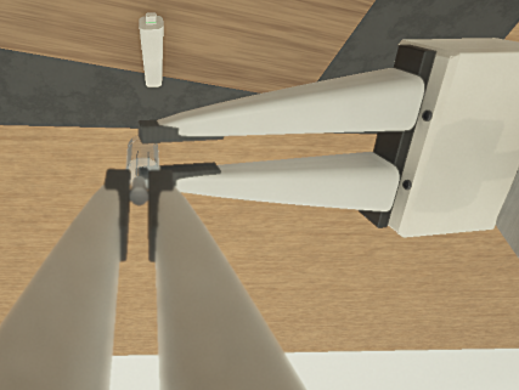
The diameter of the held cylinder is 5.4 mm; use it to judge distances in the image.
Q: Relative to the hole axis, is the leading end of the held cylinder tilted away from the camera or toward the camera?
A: Away
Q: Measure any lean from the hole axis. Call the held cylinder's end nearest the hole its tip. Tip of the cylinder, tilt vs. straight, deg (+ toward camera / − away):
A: -20°
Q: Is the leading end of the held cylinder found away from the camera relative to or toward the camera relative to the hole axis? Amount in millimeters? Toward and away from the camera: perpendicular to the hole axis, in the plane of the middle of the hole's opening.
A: Away, 1 mm
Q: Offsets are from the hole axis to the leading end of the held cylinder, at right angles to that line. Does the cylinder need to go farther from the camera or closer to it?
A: Closer to the camera, by 1 mm.
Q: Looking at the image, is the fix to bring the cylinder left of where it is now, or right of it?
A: The fix is to bring it right.
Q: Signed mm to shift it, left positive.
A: -1 mm
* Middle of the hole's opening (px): (142, 173)
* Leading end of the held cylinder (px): (139, 182)
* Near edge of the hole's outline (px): (142, 167)
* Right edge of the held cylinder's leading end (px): (145, 182)
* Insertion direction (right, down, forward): [-0.01, -0.46, 0.89]
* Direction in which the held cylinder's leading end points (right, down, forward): [-0.02, -0.12, 0.99]
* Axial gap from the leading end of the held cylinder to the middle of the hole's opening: 7 mm
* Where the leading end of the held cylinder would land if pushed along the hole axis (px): (139, 175)
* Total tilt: 20°
